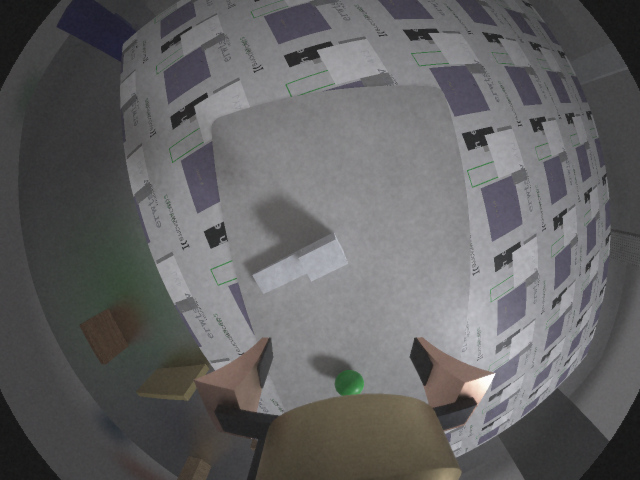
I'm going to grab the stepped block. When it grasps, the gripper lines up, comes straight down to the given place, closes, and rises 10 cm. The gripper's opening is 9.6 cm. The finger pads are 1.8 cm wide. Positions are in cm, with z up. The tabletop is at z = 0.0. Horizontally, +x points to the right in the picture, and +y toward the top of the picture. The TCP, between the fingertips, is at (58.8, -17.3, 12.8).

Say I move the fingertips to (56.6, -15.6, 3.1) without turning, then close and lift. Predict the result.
A finger catches its edge, and pushes it aside.
